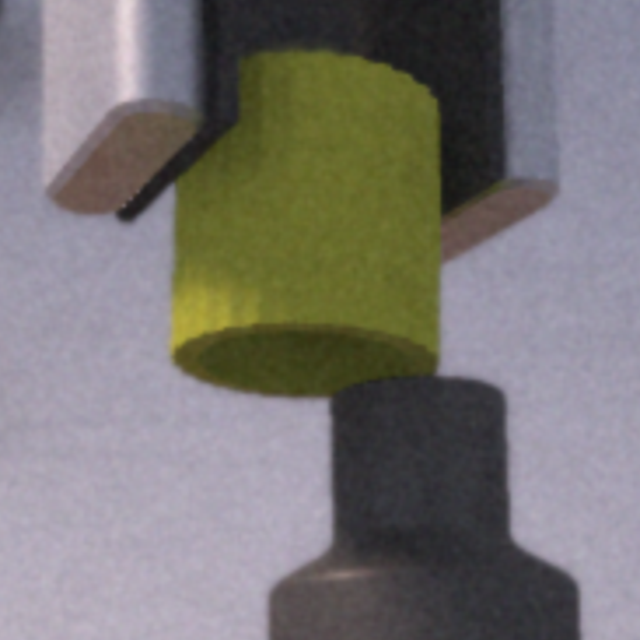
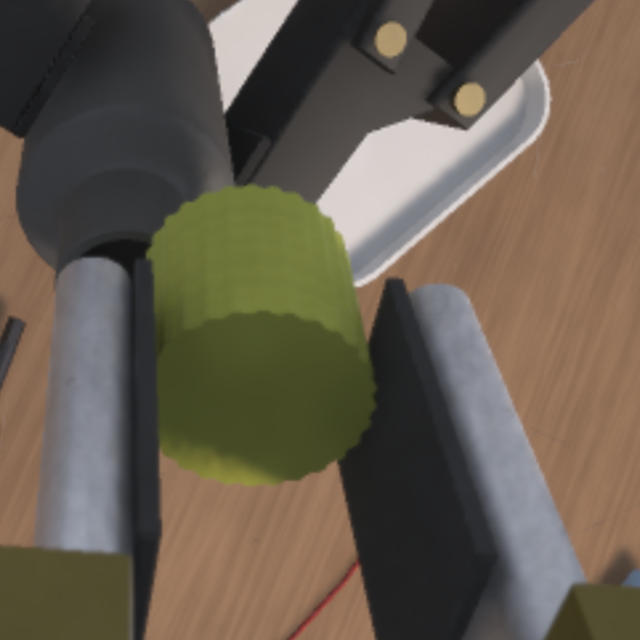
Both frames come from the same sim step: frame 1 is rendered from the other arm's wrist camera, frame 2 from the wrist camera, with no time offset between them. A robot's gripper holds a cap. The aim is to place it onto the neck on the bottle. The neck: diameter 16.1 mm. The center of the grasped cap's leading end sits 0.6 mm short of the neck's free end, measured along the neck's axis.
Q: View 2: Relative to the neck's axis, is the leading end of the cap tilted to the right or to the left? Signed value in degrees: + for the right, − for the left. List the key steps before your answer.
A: Leading end at (245, 271)
20 mm back along its center line: (255, 391)
If it were straight, that would be at (263, 392)
The difference has a component of 8.0 px to the left
At about 10.38 px/mm, that's 8.0 / 10.38 = 0.8 mm
Its rear end leans asin(0.8 / 20) = 2° that way, so its leading end points to the right
So: +2
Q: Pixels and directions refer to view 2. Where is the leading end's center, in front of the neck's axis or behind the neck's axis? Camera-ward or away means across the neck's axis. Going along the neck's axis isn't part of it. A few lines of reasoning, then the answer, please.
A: View 2: leading end at (245, 271), neck at (125, 287)
View 1: leading end at (306, 364), neck at (417, 397)
Let g be the gap along the axis, d the offset away from view 2's camera, and s the offset to the right in view 2
s ≈ 13.6 mm
In view 2 it looks -1.8 mm out along the axis: 0.6 g + 0.8 d - 0.07 s = -1.8
In view 1 it looks 3.0 mm out along the axis: 0.97 g - 0.18 d + 0.16 s = 3.0
Solving: g = 0.6 mm, d = -1.5 mm
So: in front
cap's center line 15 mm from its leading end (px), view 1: (308, 192)
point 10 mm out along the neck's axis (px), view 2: (124, 343)
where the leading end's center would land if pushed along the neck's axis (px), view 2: (245, 268)
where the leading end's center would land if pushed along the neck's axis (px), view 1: (306, 371)
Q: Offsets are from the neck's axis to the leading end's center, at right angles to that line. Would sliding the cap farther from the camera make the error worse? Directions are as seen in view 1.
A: No
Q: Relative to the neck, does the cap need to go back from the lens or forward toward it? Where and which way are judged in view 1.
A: Back from the lens, 9.7 mm.
